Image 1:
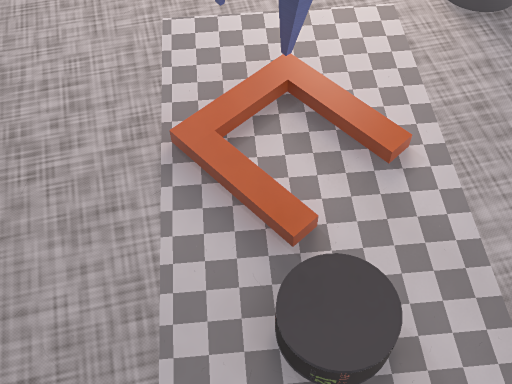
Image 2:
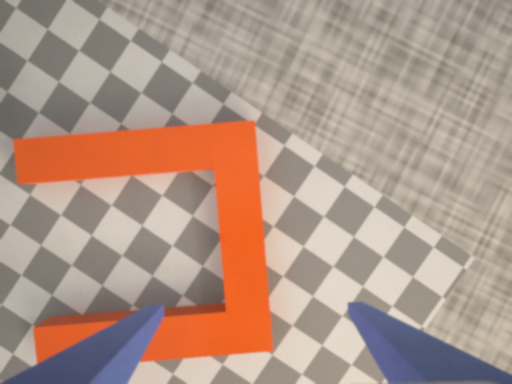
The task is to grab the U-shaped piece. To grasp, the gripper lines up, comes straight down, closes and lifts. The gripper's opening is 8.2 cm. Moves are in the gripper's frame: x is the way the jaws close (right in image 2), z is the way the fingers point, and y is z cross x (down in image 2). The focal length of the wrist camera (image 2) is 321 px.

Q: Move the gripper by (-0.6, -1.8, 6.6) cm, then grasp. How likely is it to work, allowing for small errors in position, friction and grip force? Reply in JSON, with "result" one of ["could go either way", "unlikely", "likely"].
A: {"result": "could go either way"}
